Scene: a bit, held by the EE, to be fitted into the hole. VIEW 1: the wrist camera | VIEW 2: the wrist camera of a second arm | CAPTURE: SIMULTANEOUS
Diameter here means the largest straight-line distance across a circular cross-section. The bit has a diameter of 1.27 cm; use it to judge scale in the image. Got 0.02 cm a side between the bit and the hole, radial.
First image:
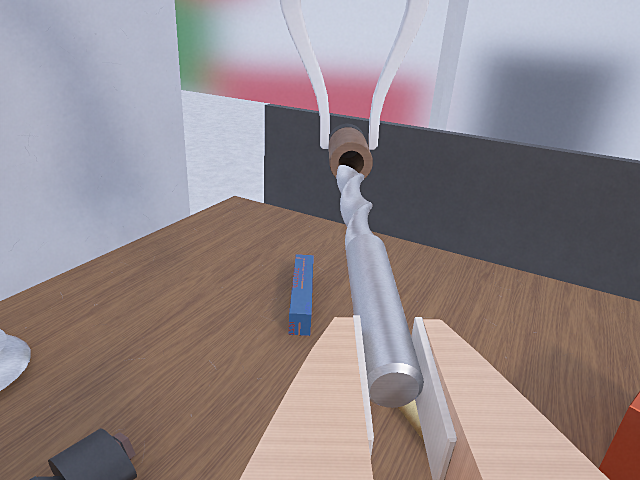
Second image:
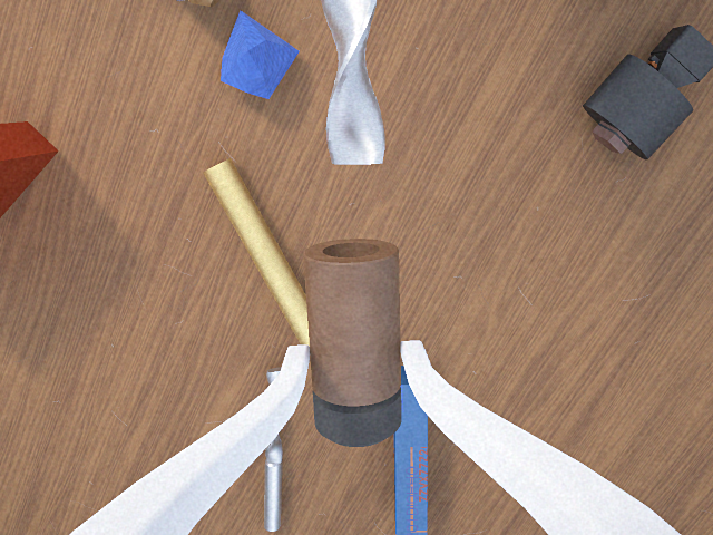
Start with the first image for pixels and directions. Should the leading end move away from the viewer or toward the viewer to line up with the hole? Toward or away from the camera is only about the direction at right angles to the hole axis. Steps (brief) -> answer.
The first image: leading end at (349, 173), hole at (351, 163)
The second image: leading end at (356, 163), hole at (351, 249)
Let g be the gap along the axis, d the offset away from the first image's camera, and s the offset to the right in the first image
s ≈ -1.8 mm
In the first image it looks 4.4 mm out along the axis: 0.29 g + 0.96 d + 0.01 s = 4.4
In the second image it looks 18.8 mm out along the axis: 0.97 g + 0.25 d - 0.06 s = 18.8
Solving: g = 19.6 mm, d = -1.3 mm
So: away

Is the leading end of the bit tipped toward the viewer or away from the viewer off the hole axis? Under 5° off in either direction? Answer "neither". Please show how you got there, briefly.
Leading end at (349, 173)
50 mm back along its center line: (359, 219)
If it were straight, that would be at (357, 215)
The difference has a component of 4.4 px away from the viewer
At about 2.49 px/mm, that's 4.4 / 2.49 = 1.8 mm
Its tail end leans asin(1.8 / 50) = 2° that way, so its leading end points toward the viewer
So: neither

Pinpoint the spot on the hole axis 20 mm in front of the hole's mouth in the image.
(353, 175)

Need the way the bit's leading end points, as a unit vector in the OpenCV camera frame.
[-0.01, -0.47, 0.88]

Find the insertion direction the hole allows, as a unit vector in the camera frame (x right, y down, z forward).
[0.00, -0.44, 0.90]

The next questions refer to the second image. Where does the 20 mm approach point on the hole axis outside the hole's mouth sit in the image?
(347, 161)

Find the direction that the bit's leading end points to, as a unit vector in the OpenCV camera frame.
[0.05, 0.97, 0.26]

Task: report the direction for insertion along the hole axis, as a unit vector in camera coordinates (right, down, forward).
[0.04, 0.96, 0.29]

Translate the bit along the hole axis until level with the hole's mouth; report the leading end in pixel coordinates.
(360, 250)

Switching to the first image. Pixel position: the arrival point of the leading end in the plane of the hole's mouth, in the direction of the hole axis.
(347, 161)
